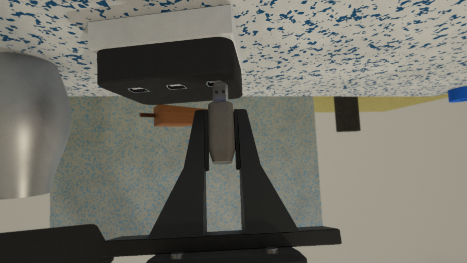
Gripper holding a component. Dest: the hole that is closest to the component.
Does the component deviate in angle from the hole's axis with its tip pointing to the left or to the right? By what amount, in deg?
Right, 1°
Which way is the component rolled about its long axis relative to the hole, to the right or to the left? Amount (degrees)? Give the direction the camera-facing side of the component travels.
Hard to tell from this view: probably between 20° left and 11° right. A closer look or another angle would help.
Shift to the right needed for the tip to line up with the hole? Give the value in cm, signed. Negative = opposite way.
-0.2
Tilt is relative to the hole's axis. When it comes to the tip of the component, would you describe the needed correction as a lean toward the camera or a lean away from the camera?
Toward
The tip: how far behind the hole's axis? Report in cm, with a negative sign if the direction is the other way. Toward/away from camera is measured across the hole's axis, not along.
0.1
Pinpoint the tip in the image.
(220, 85)
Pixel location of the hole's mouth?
(215, 83)
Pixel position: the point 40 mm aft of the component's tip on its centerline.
(222, 159)
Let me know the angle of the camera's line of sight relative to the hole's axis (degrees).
73°
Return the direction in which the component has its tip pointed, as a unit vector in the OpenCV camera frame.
[-0.04, -0.95, 0.29]
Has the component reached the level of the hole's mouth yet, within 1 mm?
Yes
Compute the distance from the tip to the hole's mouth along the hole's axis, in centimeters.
0.1 cm
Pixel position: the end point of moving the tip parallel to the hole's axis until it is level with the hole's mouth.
(220, 84)
